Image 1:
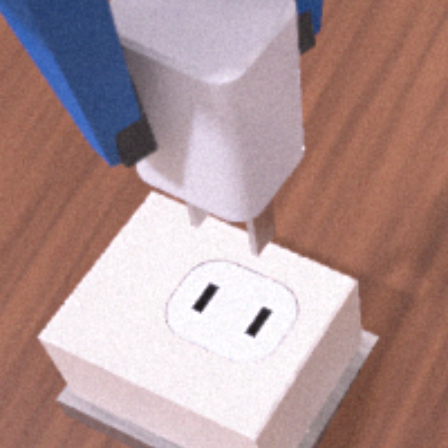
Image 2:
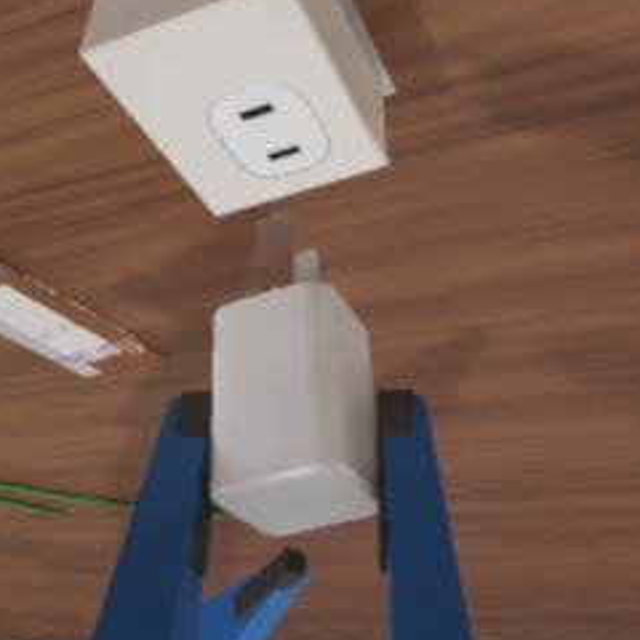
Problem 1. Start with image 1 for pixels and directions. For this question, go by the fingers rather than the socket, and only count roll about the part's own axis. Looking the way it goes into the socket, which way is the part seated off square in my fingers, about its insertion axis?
Counterclockwise

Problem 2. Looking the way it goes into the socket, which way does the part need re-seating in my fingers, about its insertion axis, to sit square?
Clockwise

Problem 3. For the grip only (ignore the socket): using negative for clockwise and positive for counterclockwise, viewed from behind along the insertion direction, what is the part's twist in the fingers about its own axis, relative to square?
21°

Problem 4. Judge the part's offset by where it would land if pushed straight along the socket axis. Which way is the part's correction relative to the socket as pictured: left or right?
Left

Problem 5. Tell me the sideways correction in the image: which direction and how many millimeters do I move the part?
Left, 4 mm

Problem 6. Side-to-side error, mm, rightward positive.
4 mm

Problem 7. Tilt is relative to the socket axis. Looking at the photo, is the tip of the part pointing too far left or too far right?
It's pointing too far left.

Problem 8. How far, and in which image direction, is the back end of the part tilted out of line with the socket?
3° to the right
